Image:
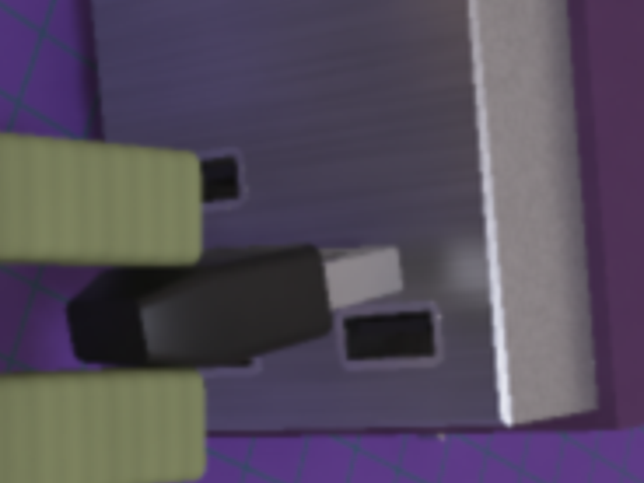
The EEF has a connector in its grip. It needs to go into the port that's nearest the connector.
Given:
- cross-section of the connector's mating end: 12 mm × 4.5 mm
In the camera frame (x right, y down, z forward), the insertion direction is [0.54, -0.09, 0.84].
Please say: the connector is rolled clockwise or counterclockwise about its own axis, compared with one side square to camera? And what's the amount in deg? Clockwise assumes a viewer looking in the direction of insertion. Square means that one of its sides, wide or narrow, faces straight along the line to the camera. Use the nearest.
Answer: Clockwise, 9°
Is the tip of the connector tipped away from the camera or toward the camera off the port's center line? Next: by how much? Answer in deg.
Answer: Away, 1°
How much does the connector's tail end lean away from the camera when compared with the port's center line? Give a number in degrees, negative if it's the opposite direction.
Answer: -1
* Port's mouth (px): [388, 336]
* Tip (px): [355, 269]
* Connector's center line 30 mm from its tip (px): [122, 327]
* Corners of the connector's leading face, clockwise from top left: [308, 249], [398, 245], [404, 290], [314, 292]
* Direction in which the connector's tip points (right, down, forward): [0.51, -0.22, 0.83]
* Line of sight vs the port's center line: 42°
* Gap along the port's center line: 3.9 mm
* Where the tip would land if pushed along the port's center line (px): [381, 268]
